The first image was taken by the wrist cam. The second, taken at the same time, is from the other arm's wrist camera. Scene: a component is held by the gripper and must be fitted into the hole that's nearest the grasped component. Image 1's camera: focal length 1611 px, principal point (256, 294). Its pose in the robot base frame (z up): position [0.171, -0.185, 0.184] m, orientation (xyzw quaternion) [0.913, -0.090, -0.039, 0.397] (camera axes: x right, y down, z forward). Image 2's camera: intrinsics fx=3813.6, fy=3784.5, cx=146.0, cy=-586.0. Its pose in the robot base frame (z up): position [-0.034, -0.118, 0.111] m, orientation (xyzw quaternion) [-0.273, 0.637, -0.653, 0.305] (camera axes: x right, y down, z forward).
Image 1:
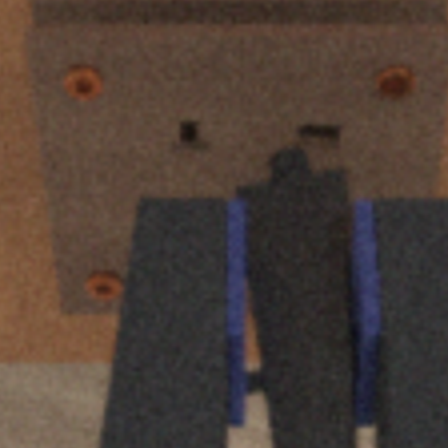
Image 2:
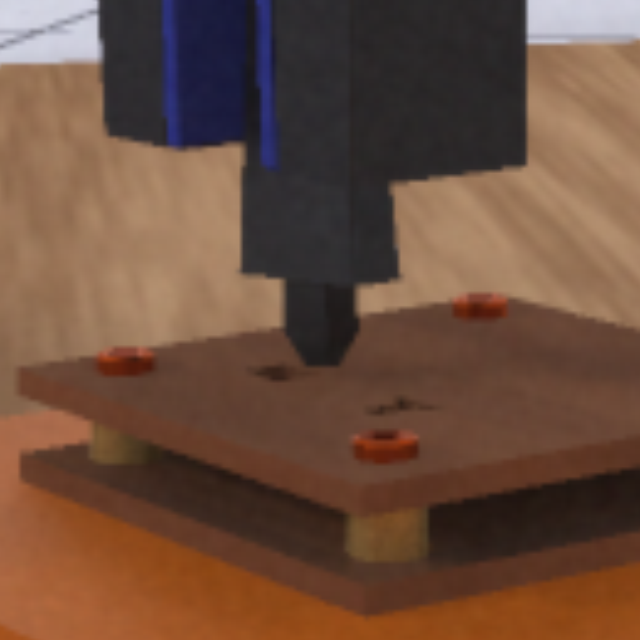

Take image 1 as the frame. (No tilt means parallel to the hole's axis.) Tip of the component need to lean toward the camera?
No
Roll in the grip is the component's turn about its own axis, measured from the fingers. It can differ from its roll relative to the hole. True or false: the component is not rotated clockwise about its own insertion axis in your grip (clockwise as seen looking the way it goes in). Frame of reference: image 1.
True
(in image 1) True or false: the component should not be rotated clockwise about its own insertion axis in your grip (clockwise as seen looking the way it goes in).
False
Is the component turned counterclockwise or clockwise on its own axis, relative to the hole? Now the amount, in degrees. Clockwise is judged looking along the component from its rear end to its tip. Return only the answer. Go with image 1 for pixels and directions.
counterclockwise, 11°
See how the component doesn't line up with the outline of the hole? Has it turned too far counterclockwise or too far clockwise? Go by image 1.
counterclockwise
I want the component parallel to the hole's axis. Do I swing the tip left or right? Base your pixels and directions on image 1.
right
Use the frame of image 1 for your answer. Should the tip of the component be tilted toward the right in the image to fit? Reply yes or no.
yes
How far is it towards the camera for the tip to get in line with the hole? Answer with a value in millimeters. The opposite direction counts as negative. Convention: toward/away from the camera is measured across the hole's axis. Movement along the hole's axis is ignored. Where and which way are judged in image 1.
+1.2
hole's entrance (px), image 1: (319, 136)
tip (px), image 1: (289, 152)
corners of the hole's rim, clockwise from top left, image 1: (298, 124), (341, 124), (339, 148), (297, 148)
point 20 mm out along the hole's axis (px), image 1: (324, 275)
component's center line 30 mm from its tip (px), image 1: (309, 376)
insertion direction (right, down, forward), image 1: [0.00, -0.73, 0.68]
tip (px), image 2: (322, 365)
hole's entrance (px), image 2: (280, 372)
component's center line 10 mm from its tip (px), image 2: (317, 215)
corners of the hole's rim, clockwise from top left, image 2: (242, 370), (283, 364), (319, 375), (277, 381)
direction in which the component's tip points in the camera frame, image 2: [0.03, 0.99, -0.10]
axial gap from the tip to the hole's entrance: 0.9 mm
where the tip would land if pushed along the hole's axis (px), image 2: (322, 377)
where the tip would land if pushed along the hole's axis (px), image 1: (289, 146)
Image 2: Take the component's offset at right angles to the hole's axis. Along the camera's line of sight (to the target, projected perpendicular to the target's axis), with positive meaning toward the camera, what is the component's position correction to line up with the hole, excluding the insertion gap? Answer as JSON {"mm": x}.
{"mm": -1.9}
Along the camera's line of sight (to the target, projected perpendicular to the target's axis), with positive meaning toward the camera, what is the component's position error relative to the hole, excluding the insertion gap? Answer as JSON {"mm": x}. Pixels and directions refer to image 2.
{"mm": 1.9}
